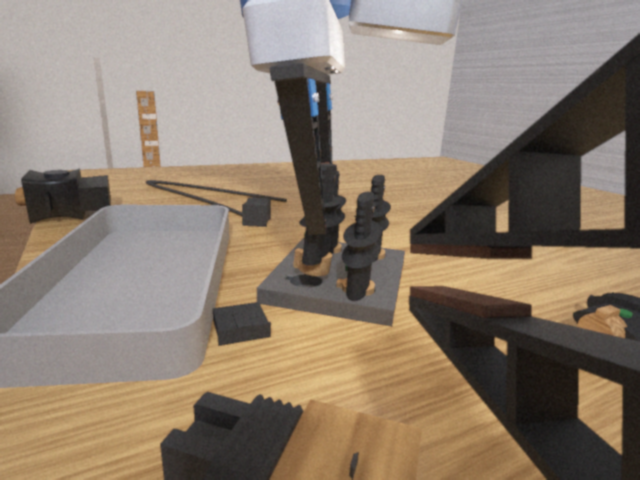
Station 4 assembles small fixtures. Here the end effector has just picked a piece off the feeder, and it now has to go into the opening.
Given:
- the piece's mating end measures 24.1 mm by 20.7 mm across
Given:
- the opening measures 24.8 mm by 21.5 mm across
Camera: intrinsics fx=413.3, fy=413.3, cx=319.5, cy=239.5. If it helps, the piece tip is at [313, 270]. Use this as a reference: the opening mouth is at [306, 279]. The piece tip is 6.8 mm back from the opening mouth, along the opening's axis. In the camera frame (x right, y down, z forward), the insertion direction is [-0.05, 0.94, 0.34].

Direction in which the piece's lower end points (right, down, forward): [-0.13, 0.96, 0.24]
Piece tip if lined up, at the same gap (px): [306, 270]
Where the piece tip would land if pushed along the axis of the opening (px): [313, 279]
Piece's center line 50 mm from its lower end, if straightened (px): [317, 196]
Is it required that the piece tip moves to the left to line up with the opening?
Yes
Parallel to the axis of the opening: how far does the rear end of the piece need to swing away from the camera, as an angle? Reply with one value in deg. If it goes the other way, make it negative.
-5
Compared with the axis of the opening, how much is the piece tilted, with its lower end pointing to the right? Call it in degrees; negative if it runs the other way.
-5
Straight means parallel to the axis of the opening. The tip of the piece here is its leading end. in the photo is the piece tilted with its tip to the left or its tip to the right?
left
